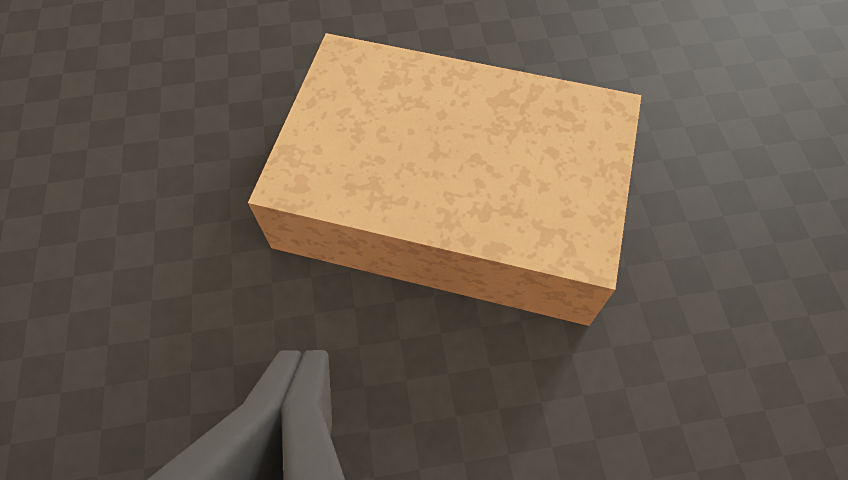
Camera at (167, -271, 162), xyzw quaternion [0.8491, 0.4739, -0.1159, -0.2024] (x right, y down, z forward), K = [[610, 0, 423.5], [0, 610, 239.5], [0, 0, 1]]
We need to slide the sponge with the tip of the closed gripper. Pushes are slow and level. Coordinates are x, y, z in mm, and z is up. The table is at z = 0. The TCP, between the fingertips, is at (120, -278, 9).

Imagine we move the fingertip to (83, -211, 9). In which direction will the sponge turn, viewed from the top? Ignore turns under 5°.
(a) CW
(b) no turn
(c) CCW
a

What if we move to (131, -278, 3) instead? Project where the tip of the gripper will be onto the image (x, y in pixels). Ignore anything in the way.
(328, 431)
